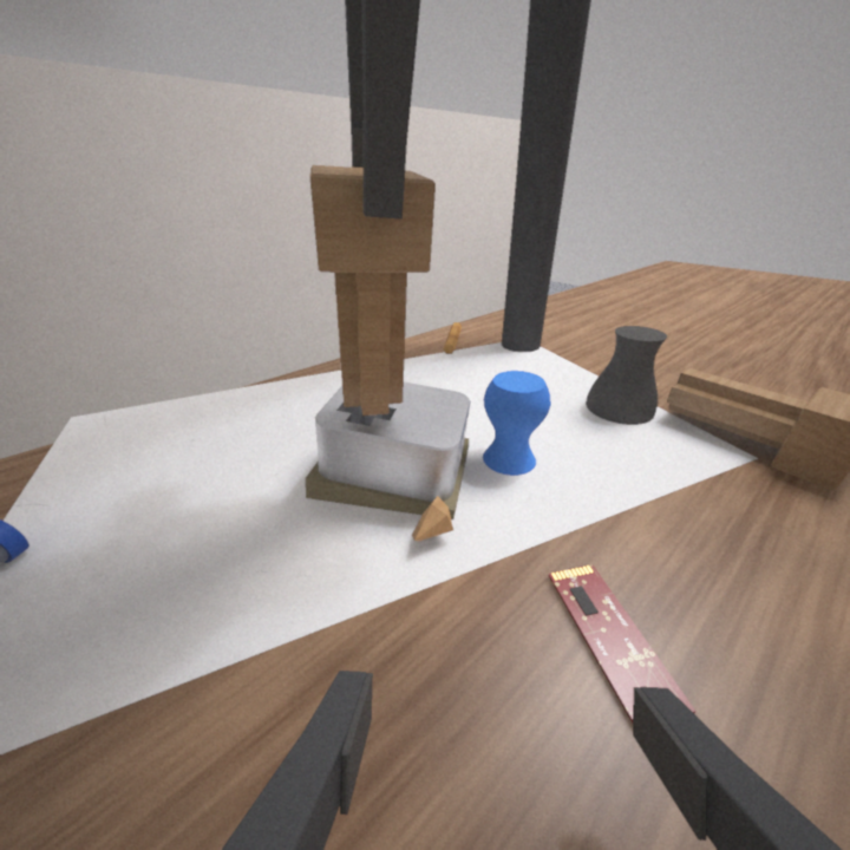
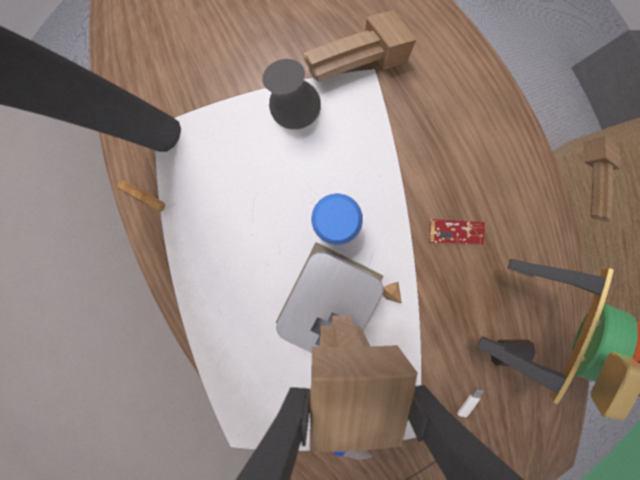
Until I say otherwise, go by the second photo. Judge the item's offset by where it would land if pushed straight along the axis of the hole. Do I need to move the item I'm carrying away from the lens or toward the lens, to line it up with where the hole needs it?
I need to move it away from the lens.

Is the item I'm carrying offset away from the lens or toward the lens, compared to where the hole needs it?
It's offset toward the lens.

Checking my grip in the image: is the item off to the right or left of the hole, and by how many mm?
Right, 7.3 mm

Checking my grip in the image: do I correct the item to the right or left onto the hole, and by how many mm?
Left, 7.3 mm

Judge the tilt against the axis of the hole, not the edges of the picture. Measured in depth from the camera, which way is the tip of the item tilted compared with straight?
Toward the camera

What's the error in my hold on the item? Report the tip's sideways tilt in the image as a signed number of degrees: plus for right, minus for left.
-2°

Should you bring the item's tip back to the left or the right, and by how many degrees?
The right, 2°

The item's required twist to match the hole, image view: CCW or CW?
CW

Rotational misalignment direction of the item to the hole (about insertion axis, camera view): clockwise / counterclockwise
counterclockwise

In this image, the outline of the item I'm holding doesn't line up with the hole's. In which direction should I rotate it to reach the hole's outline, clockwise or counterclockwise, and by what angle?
Clockwise, 25°.
